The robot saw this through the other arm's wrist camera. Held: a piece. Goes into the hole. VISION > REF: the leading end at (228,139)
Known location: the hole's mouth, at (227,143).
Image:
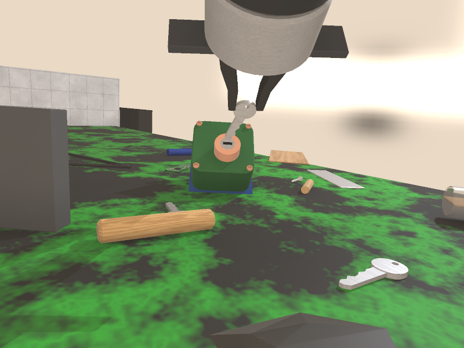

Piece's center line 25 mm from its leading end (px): (237,122)
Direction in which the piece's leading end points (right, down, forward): [-0.34, 0.50, 0.80]
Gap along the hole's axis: 9 mm
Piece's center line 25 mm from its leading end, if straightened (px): (230,121)
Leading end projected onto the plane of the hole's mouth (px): (227,144)

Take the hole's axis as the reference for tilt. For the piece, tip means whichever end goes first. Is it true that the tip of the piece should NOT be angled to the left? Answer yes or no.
yes

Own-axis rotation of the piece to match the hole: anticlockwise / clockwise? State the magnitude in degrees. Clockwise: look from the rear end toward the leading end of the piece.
Can't tell exactly from this view: somewhere between 18 degrees clockwise and 16 degrees anticlockwise. A closer look or another angle would help.
